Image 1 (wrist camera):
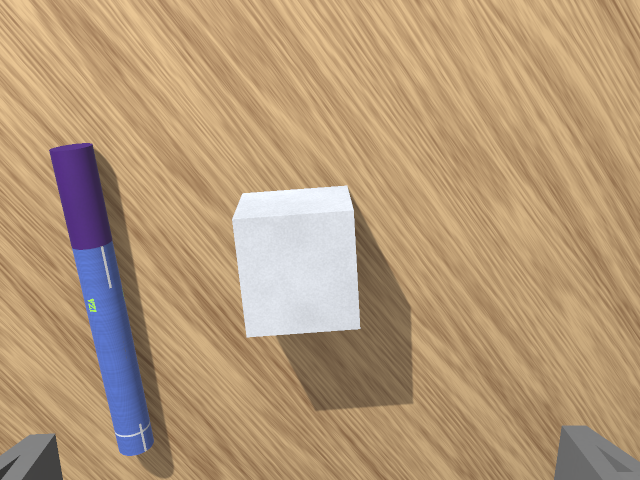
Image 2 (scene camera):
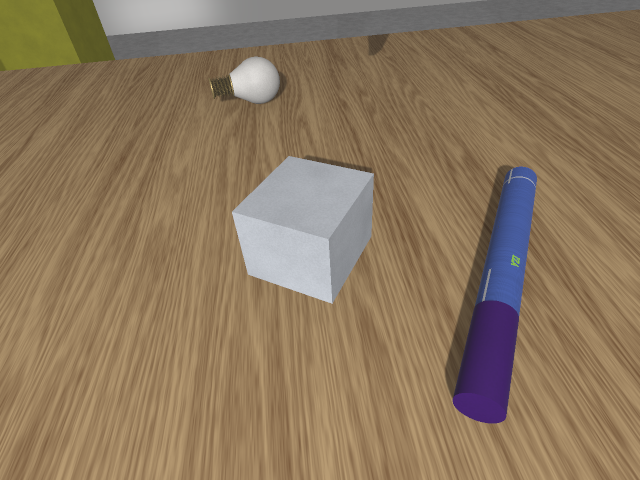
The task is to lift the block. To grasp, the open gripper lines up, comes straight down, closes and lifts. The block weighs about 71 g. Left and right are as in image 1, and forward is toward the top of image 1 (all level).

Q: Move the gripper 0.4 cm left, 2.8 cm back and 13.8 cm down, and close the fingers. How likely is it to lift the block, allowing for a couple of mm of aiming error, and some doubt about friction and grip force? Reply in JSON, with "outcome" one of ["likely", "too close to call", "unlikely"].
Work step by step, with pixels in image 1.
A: Open fingertips: [192, 293] and [404, 290]
Their height above the table: 2.3 cm
Way in: clear.
The fingers overlap it by 1.4 cm from their tips.
Width at the pads: 4.4 cm
Once gripped, the pads press on it head-on.
Weight: about 71 g
Center of mass: [298, 258], 1.3 cm horizontally from the middle of where it's gripped
The pads can hold that.
Answer: {"outcome": "likely"}
